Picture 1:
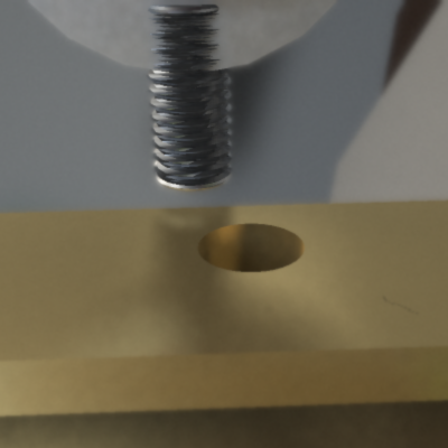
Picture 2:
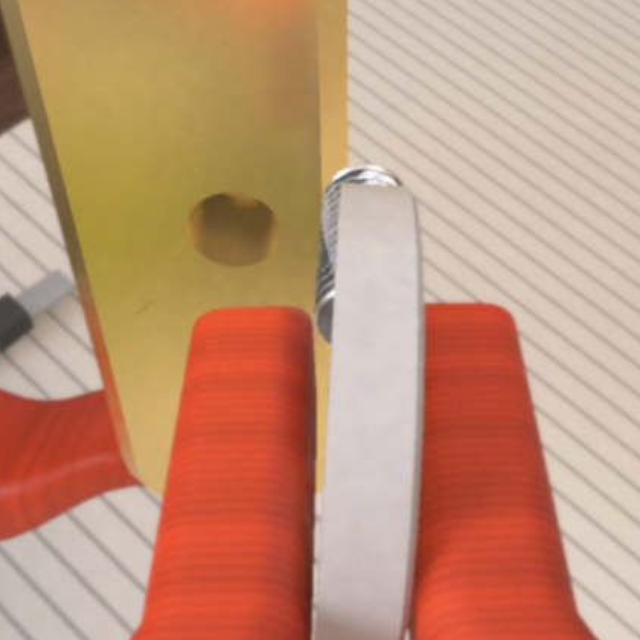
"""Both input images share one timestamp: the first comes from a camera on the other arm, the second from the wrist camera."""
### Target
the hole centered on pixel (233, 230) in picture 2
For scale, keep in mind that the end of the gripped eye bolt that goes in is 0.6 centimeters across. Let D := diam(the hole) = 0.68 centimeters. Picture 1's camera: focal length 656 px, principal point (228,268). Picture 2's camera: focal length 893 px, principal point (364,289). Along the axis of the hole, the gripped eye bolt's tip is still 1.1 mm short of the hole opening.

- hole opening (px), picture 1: (250,246)
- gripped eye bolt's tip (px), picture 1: (193,176)
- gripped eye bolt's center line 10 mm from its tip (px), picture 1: (187,39)
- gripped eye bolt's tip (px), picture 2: (365,197)
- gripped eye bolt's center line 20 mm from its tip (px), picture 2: (361,422)
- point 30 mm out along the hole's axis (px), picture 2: (178,620)
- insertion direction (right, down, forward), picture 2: [-0.02, -0.66, 0.75]
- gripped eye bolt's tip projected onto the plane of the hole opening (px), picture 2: (365,188)
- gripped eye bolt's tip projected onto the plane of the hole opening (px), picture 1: (194,190)

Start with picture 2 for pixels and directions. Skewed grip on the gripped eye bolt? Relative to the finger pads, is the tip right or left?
right

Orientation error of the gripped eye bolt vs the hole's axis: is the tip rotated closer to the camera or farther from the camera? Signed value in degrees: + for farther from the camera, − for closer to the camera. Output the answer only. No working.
0

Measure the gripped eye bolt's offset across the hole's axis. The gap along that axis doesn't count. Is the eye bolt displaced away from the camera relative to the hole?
No

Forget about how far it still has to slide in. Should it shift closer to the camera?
No

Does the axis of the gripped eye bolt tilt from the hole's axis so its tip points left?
no

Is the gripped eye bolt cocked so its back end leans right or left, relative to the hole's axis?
left

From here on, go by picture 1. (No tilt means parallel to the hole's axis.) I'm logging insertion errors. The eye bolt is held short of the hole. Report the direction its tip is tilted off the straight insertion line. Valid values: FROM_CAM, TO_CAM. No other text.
FROM_CAM

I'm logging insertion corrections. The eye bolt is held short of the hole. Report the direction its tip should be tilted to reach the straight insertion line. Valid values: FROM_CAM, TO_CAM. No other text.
TO_CAM

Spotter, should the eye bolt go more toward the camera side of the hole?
Yes
